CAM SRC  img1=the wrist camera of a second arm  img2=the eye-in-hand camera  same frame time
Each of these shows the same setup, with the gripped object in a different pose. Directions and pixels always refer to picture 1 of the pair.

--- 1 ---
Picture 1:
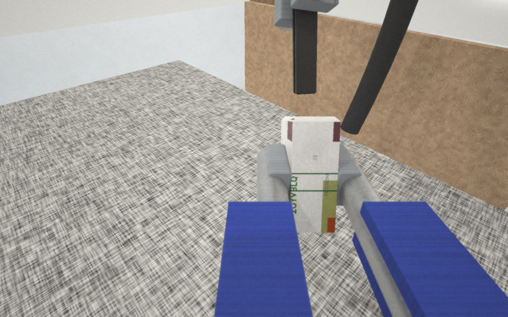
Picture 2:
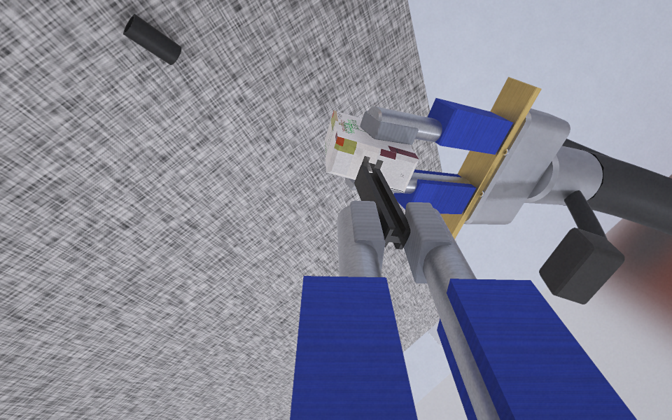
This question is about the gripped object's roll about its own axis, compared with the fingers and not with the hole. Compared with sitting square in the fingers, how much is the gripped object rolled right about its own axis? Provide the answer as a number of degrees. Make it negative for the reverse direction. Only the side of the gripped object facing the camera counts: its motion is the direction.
-14
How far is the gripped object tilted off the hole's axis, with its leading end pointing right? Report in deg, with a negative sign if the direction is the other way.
1
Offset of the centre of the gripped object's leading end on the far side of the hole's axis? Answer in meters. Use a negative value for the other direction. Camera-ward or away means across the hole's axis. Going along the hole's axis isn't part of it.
0.0037
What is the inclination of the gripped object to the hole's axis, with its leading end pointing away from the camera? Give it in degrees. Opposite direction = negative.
8
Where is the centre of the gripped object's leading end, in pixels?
(304, 93)
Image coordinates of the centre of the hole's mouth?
(305, 116)
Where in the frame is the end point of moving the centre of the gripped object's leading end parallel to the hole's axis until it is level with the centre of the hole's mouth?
(303, 116)
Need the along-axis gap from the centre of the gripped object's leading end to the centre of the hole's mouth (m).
0.0120 m

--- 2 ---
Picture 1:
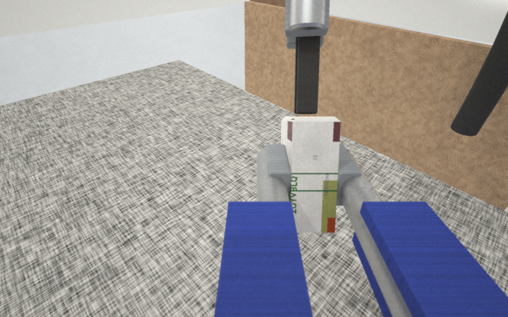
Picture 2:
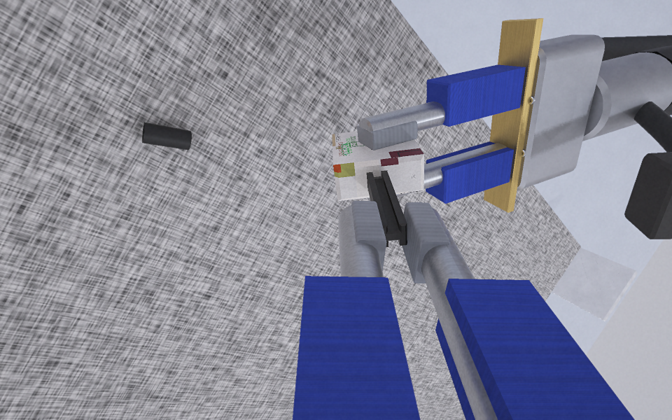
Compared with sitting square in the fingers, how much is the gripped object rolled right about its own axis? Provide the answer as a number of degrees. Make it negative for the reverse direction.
9
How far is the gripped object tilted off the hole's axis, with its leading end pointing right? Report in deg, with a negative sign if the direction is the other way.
0
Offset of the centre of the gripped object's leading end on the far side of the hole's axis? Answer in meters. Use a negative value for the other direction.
0.0000
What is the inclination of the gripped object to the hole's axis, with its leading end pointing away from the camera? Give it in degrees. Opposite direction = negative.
0
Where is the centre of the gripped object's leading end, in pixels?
(305, 114)
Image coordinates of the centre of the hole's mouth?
(305, 116)
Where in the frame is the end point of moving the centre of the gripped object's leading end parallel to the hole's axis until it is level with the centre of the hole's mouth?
(305, 116)
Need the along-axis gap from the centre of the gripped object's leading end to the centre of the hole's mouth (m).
0.0013 m
